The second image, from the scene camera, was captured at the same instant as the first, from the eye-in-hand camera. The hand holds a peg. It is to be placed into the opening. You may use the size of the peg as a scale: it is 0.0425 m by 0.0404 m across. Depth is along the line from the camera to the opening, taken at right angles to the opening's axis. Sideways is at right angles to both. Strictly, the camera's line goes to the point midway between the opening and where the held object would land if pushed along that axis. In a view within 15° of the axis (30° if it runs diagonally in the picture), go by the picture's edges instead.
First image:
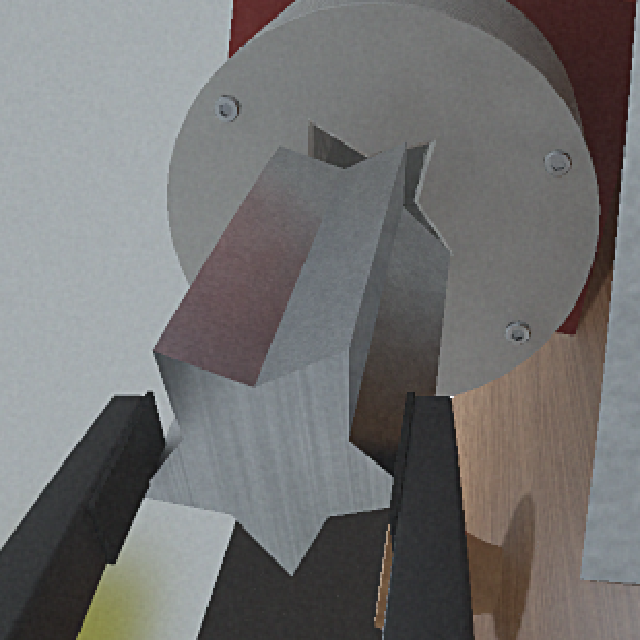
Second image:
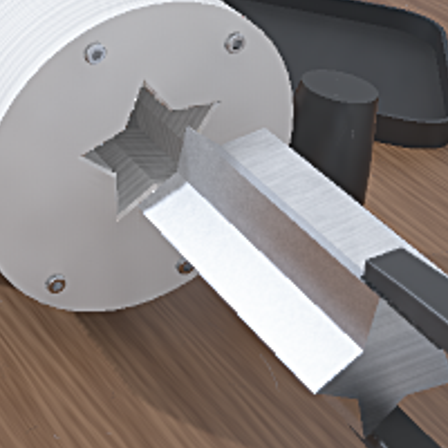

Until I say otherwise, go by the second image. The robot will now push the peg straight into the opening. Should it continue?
Not yet. Roll the peg 11° clockwise, as seen from its tail end. Move the peg 4 mm toward the bottom of the picture and 4 mm nearer to the camera. Then guide it straight in.
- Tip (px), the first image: (348, 224)
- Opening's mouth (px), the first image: (360, 209)
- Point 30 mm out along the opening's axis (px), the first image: (340, 266)
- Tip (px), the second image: (207, 183)
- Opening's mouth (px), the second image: (152, 150)
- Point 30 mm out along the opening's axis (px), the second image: (208, 203)
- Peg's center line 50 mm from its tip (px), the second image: (316, 286)
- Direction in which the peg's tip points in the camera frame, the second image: [-0.36, -0.43, 0.83]
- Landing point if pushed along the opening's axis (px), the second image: (169, 148)
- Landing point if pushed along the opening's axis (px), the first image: (362, 187)
